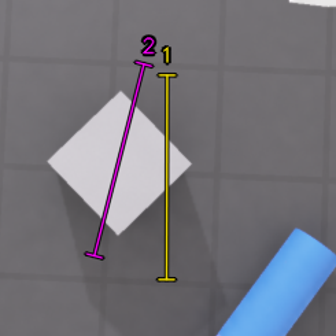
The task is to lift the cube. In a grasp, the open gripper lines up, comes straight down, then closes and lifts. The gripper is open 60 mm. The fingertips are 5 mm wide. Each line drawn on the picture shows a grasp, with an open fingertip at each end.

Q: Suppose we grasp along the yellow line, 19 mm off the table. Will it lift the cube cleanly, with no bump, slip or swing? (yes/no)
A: no
